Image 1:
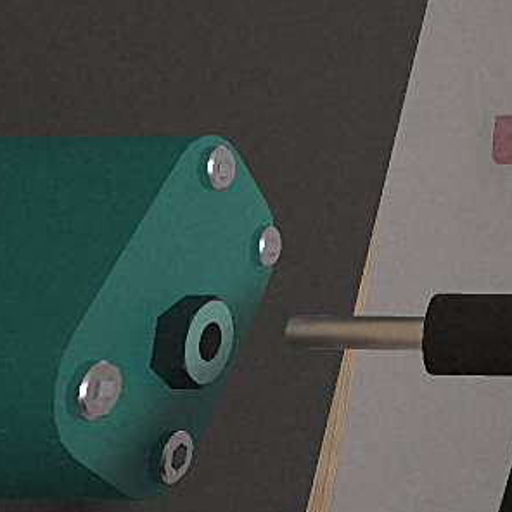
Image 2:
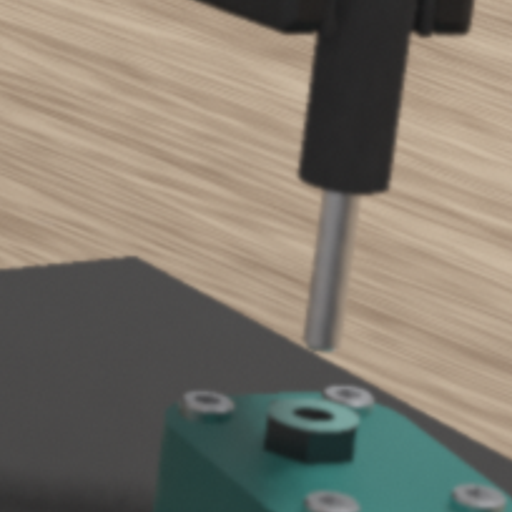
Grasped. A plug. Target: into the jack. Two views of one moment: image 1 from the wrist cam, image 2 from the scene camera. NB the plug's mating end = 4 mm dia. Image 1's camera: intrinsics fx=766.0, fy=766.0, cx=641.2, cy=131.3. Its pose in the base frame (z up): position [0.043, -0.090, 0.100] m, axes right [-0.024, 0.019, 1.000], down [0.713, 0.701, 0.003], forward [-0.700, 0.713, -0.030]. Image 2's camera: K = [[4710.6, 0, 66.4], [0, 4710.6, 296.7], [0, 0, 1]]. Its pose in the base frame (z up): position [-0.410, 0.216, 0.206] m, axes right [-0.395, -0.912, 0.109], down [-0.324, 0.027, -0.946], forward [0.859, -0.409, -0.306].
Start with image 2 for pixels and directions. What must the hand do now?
Shift the plug 2.7 mm away from the viewer. Then slide it straight in.
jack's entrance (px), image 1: [210, 341]
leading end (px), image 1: [289, 331]
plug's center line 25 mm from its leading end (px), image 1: [492, 334]
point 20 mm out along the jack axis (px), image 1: [376, 343]
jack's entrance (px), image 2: [313, 414]
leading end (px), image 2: [320, 347]
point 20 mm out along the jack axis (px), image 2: [337, 232]
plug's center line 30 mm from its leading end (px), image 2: [358, 68]
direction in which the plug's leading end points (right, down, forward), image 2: [-0.11, 0.95, 0.30]
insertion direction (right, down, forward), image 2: [-0.11, 0.95, 0.31]
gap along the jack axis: 8.2 mm
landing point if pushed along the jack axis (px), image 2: [310, 422]
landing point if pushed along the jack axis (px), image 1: [222, 330]
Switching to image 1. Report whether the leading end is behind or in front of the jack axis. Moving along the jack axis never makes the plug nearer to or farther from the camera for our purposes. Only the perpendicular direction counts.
behind
